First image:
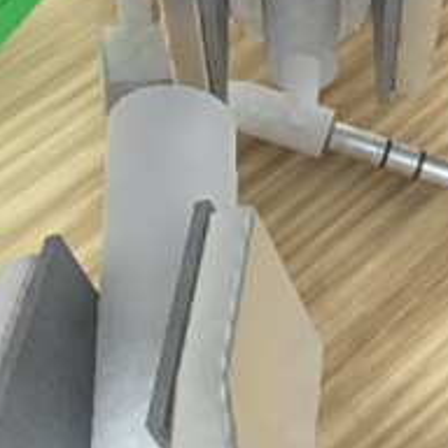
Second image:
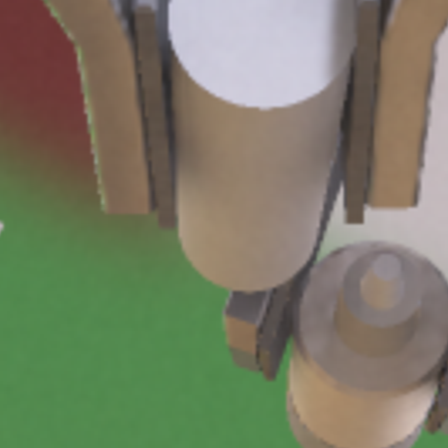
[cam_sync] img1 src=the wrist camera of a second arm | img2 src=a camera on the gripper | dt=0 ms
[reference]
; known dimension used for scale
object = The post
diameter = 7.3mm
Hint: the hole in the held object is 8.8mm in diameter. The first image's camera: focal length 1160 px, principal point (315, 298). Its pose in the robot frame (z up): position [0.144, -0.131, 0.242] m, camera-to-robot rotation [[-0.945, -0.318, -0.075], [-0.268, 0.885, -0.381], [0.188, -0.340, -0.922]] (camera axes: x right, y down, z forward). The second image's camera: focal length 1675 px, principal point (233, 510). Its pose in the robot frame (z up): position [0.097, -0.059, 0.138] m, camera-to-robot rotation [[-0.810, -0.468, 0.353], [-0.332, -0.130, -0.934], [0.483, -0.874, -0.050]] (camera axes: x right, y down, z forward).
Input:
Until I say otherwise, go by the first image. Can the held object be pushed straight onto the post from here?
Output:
No. Move the held object 11 mm to the right and 1 mm toward the viewer. Then push it straight on.
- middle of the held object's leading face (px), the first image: (171, 124)
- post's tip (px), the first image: (302, 116)
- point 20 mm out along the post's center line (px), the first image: (305, 315)
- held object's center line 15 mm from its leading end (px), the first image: (169, 268)
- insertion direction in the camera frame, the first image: [-0.02, -0.86, 0.51]
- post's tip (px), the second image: (386, 267)
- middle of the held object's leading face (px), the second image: (248, 226)
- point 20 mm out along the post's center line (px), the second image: (407, 174)
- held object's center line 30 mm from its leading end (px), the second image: (260, 62)
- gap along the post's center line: 0 mm
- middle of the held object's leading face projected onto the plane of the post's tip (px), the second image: (248, 227)
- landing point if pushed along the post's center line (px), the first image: (172, 121)
